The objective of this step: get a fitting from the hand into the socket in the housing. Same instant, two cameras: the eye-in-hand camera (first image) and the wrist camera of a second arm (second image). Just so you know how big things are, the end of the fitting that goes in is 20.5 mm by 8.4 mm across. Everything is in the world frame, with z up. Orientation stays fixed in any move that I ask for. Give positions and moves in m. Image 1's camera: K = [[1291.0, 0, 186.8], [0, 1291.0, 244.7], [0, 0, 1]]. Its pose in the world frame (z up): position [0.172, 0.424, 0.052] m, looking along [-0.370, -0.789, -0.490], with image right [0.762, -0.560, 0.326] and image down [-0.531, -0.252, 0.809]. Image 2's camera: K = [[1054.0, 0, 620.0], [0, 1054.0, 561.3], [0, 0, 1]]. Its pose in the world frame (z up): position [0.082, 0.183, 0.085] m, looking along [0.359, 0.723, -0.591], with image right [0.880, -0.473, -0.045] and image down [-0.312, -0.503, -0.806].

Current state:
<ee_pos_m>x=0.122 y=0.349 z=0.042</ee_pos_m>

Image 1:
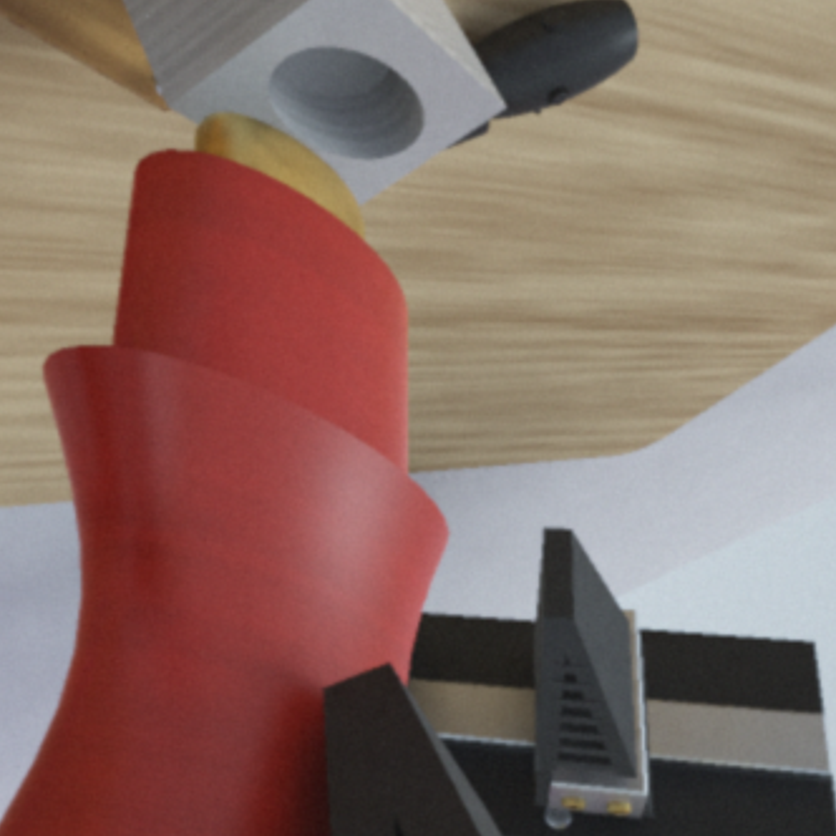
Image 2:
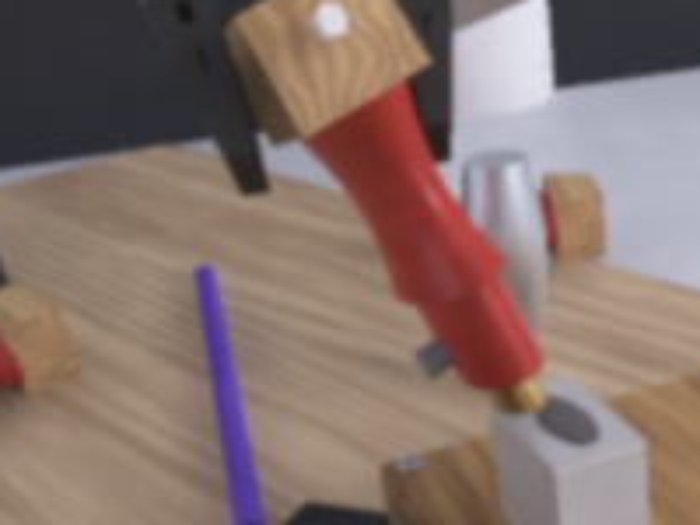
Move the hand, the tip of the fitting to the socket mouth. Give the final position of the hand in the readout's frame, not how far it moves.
x=0.128 y=0.345 z=0.038
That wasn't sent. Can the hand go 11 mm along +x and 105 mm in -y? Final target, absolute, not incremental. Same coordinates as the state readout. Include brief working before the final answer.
Now at x=0.122 y=0.349 z=0.042
Move by x=0.011 y=-0.105 z=0.000
x: 0.122 + 0.011 = 0.133
y: 0.349 - 0.105 = 0.244
z: 0.042 + 0.000 = 0.042
Answer: x=0.133 y=0.244 z=0.042
